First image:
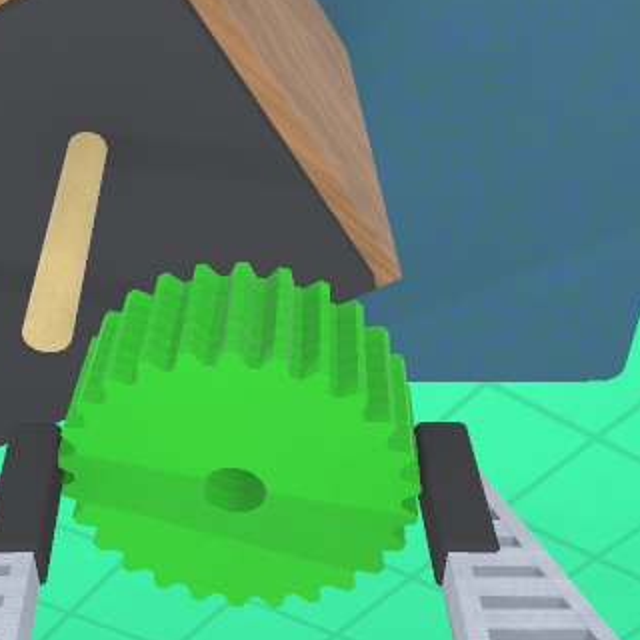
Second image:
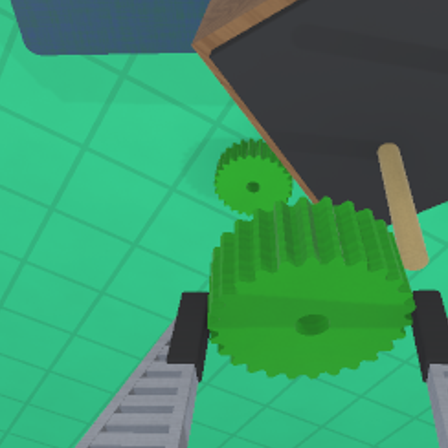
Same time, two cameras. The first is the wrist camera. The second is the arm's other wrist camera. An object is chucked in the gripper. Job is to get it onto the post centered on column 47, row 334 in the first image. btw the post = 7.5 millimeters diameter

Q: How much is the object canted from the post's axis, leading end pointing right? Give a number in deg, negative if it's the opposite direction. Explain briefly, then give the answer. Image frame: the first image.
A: Leading end at [244, 393]
10 mm back along its center line: [238, 446]
If it were straight, that would be at [246, 450]
The difference has a component of 7.7 px left
At about 7.29 px/mm, that's 7.7 / 7.29 = 1.1 mm
Its rear end leans asin(1.1 / 10) = 6° that way, so its leading end points right
So: +6
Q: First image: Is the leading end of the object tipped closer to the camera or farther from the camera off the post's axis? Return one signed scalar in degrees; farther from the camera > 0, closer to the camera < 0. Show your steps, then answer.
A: If it were straight, the object would be seen about 49° from end-on
It's seen about 45° from end-on
Its rear end leans 49 - 45 = 4° closer to the camera, so its leading end points farther from the camera
So: +4
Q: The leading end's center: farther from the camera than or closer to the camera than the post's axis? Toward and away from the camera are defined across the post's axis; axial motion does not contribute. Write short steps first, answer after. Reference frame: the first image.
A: The first image: leading end at [244, 393], post at [47, 334]
The second image: leading end at [304, 263], post at [414, 260]
Let g be the gap along the axis, d the offset away from the first image's camera, and s the offset to the right in the first image
s ≈ 29.8 mm
In the first image it looks 3.0 mm out along the axis: 0.72 g + 0.69 d - 0.1 s = 3.0
In the second image it looks -4.1 mm out along the axis: 0.75 g - 0.62 d - 0.25 s = -4.1
Solving: g = 6.2 mm, d = 2.2 mm
So: Farther
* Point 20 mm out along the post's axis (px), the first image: [22, 445]
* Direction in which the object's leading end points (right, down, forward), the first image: [0.12, -0.47, 0.88]
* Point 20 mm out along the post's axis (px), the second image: [429, 325]
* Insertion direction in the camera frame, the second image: [0.02, -0.53, 0.85]
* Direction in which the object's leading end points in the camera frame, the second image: [-0.08, -0.58, 0.81]
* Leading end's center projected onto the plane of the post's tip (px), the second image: [304, 245]
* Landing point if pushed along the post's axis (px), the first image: [243, 361]
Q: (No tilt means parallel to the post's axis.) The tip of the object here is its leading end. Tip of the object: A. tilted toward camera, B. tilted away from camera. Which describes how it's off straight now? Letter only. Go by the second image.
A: A
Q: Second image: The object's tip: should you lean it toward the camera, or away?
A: away
